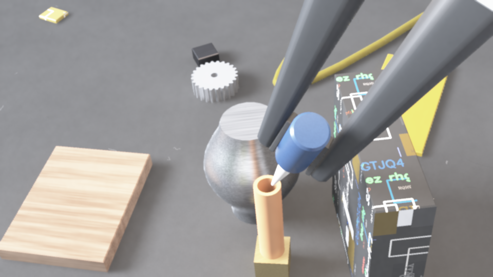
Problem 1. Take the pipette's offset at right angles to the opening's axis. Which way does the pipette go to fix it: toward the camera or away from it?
Away from the camera, 2.2 mm.

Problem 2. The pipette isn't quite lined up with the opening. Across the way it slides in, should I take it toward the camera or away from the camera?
away

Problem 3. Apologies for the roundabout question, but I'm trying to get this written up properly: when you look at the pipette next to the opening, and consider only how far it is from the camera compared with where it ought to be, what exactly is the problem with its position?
It's too close to the camera

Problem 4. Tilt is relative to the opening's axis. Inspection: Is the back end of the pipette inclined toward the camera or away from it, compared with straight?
The back end is inclined 30° toward the camera.

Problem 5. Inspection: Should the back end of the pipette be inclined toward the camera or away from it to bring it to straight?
The back end should be inclined 30° away from the camera.

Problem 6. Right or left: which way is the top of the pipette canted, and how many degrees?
Right, 10 degrees

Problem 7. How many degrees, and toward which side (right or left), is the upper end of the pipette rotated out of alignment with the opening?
10° to the right

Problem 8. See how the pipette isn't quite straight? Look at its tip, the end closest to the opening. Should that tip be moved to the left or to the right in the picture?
Right

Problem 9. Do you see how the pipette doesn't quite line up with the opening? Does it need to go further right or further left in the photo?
It needs to go further left.
